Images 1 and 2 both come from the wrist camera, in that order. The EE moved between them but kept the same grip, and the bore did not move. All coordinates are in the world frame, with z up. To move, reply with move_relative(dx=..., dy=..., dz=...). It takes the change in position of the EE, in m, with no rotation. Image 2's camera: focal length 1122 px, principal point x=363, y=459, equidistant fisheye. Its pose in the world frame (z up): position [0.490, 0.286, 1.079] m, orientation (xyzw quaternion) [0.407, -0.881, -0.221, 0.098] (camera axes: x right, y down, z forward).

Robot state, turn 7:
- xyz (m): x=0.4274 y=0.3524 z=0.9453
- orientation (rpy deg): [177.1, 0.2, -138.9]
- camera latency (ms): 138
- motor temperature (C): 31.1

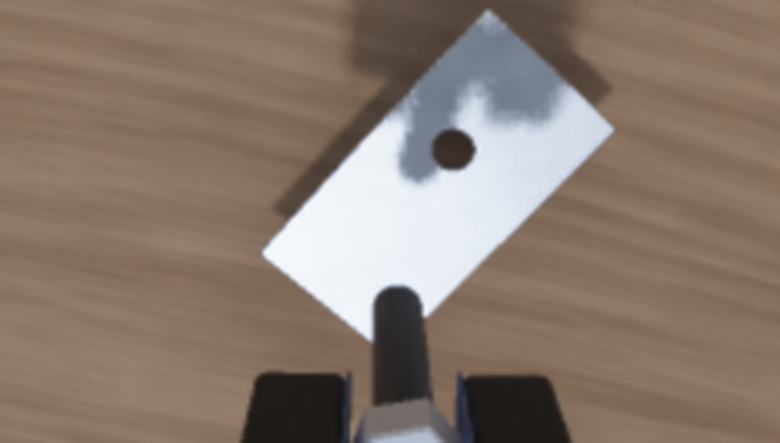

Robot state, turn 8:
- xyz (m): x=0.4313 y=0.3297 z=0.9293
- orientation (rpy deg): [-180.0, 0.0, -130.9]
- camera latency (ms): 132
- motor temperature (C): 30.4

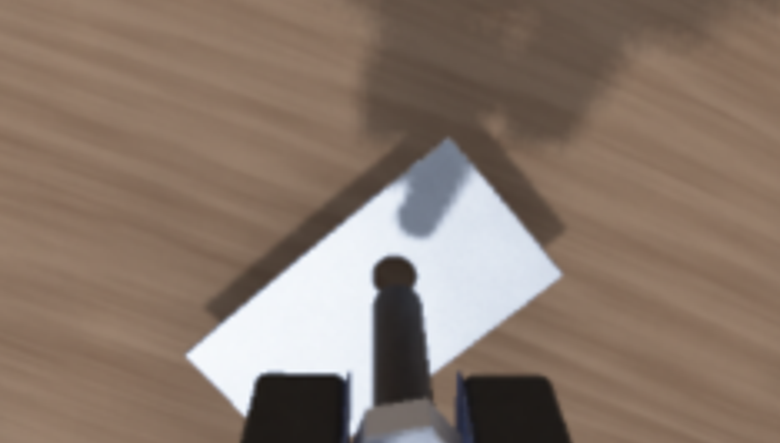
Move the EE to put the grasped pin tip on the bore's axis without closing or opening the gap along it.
move_relative(dx=-0.0028, dy=0.0024, dz=0.0000)

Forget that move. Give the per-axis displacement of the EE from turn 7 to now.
x=0.0039 y=-0.0227 z=-0.0160
